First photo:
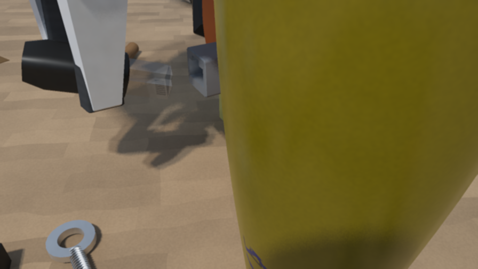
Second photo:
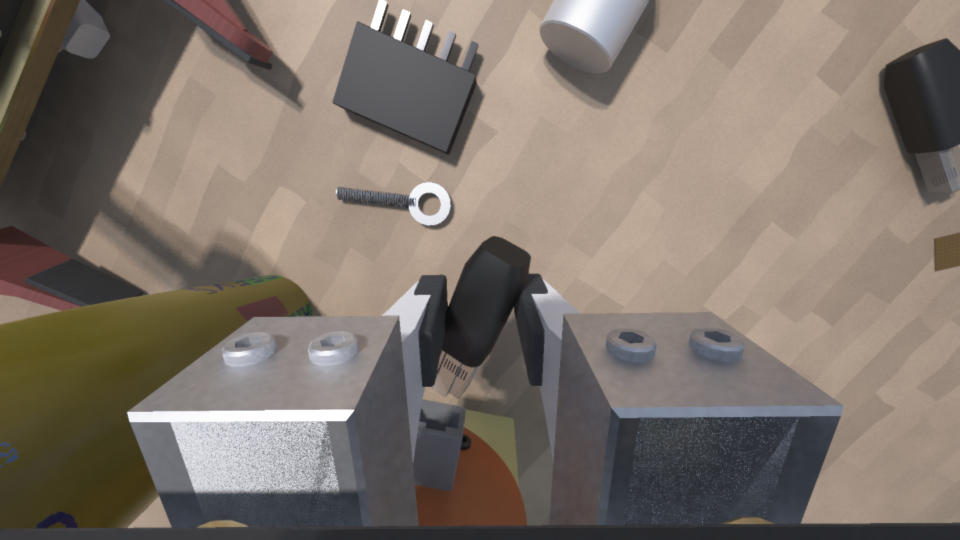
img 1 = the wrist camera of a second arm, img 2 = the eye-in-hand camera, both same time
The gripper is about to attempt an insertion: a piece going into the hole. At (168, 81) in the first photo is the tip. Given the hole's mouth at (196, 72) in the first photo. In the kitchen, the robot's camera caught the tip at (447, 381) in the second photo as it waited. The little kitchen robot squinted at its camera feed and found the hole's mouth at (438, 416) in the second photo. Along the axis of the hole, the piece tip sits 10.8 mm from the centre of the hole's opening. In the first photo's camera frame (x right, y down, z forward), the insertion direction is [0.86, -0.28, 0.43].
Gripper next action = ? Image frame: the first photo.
Tilt the piece's back end 21° toward the bottom of the picture, pivoting on its tip. Roll it 20° anticlockwise, as seen from its back end. Move the piece 1 mm toward the top of the picture and 1 mm nearer to the camera. Then push it straight in.
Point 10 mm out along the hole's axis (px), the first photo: (171, 78)
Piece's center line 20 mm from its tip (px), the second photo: (469, 331)
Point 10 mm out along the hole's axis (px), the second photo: (443, 386)
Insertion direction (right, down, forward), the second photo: [-0.18, 0.96, 0.22]
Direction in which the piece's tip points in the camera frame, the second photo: [-0.33, 0.80, 0.50]
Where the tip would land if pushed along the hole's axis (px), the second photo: (441, 413)
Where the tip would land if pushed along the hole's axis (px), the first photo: (195, 75)
